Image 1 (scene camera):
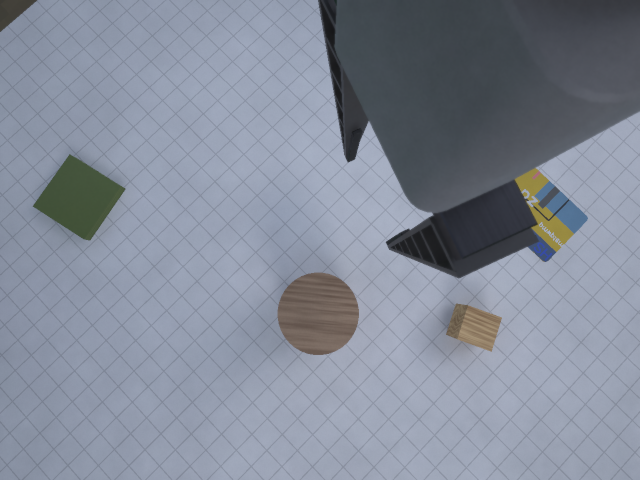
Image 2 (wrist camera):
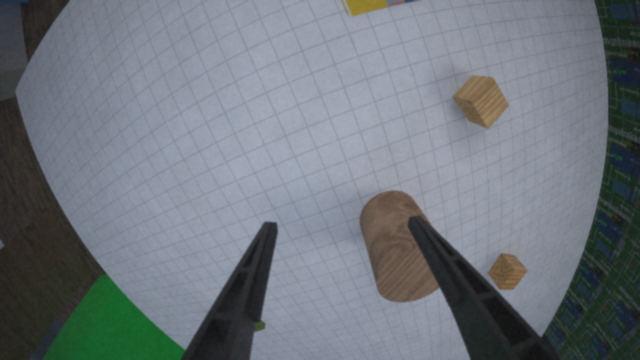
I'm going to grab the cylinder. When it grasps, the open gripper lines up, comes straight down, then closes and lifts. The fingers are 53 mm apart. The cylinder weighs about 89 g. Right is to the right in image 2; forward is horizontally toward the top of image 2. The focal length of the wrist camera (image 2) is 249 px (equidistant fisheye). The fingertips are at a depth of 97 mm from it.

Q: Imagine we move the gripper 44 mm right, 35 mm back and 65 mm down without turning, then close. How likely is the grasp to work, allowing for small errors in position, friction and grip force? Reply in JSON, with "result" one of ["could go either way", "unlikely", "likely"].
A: {"result": "could go either way"}
